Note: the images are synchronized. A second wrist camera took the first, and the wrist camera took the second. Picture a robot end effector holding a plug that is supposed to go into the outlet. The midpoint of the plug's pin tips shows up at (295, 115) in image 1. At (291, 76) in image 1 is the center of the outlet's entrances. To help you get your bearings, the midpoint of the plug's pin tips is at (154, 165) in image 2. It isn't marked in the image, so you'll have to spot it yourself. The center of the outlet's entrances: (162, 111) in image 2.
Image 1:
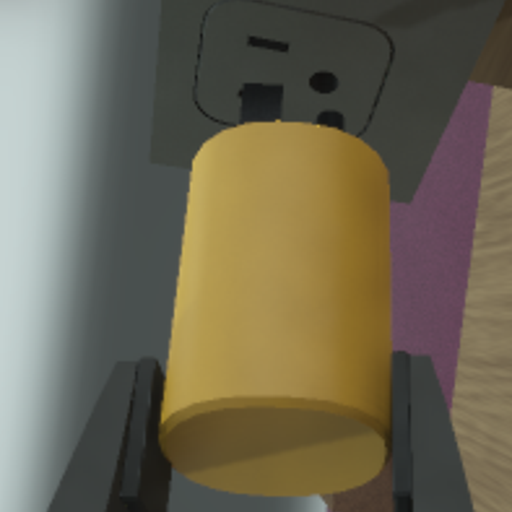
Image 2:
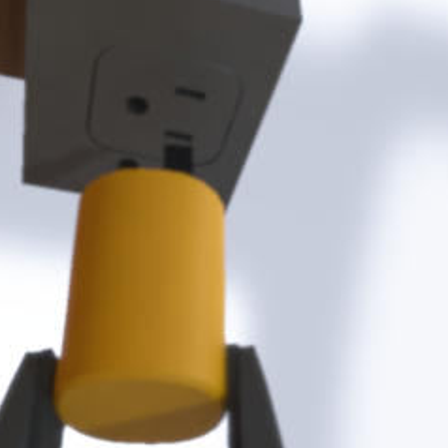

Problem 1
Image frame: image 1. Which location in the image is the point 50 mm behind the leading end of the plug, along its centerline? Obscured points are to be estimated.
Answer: (281, 380)
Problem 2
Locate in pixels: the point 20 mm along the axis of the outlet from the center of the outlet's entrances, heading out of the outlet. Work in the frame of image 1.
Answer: (287, 164)
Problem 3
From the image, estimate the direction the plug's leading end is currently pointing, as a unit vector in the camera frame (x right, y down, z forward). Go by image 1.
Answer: [-0.01, -0.86, 0.51]
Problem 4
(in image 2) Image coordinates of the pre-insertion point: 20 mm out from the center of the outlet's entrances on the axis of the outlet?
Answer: (158, 174)
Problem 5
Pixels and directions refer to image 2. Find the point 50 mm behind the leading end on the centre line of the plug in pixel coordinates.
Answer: (144, 360)
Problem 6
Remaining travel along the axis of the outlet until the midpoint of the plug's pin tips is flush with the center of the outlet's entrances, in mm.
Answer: 13.2 mm
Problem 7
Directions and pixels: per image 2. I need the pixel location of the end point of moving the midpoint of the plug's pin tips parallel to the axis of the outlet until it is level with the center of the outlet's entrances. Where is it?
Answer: (157, 125)
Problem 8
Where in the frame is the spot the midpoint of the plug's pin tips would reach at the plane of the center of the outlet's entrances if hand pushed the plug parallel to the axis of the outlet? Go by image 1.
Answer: (297, 58)
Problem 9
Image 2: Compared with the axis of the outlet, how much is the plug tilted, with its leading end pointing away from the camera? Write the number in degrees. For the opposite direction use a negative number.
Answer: -1.0
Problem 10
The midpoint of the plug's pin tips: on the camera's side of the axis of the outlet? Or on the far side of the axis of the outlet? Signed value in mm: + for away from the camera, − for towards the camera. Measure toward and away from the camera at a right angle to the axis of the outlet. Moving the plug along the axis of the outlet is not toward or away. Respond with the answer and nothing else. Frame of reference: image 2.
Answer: 4.3
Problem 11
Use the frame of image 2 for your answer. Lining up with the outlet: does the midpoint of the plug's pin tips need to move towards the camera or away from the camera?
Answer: Towards
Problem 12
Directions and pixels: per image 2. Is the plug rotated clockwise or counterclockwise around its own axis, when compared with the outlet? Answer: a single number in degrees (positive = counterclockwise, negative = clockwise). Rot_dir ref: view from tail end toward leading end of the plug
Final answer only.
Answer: 9.8
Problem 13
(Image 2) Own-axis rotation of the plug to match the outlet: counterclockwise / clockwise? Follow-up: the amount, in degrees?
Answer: Clockwise, 9.8 degrees
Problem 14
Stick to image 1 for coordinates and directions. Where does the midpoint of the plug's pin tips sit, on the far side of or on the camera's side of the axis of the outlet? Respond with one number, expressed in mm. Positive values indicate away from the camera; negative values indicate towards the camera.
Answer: -4.3
